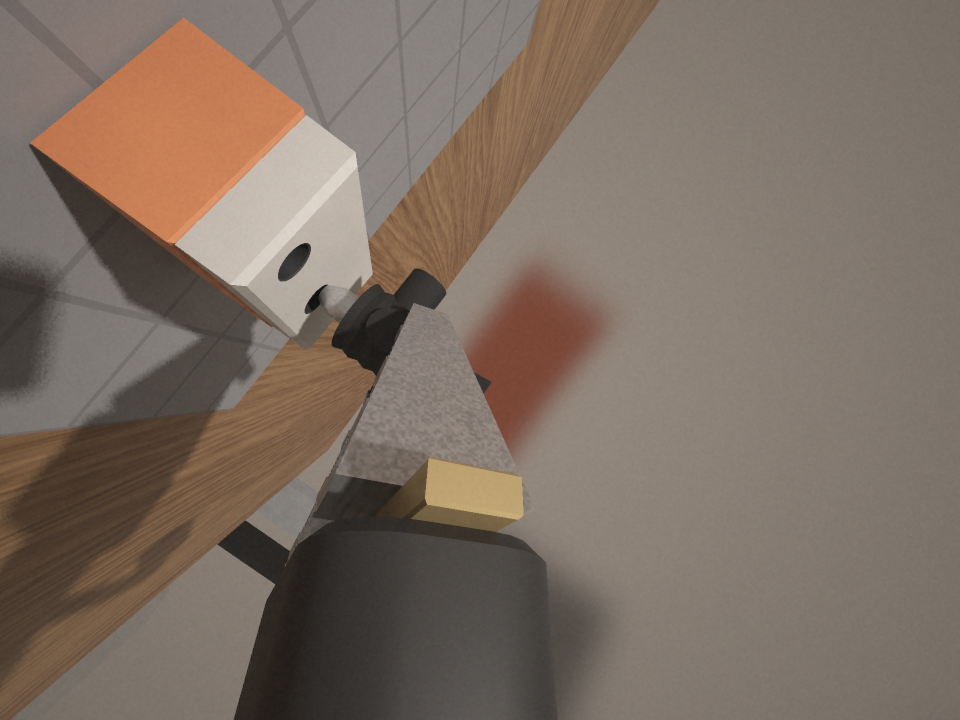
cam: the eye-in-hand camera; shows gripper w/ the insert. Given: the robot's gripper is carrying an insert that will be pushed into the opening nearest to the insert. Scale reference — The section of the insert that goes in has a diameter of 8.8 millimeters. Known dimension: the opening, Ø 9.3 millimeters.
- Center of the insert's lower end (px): (324, 292)
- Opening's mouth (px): (317, 299)
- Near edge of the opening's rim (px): (312, 296)
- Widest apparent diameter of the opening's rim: 34 px
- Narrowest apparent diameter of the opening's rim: 11 px
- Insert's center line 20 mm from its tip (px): (384, 335)
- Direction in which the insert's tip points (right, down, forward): [-0.81, -0.58, -0.04]
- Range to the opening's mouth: 12.6 cm
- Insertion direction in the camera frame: [-0.80, -0.59, -0.05]
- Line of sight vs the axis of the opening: 73 deg
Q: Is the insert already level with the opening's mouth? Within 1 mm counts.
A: Yes
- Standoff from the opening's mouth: 0 mm
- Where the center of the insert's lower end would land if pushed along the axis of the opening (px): (323, 291)
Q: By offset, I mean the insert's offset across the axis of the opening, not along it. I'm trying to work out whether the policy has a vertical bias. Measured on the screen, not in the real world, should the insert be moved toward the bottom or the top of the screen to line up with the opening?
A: Bottom
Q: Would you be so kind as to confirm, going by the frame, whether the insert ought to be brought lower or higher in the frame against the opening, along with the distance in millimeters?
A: Lower, 3 mm
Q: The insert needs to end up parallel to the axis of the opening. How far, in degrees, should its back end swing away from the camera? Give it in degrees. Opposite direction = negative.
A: +1
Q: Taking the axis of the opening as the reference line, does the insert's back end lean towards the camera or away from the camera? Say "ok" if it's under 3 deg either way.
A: ok
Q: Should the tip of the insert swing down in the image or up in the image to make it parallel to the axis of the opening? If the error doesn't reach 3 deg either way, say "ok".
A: ok
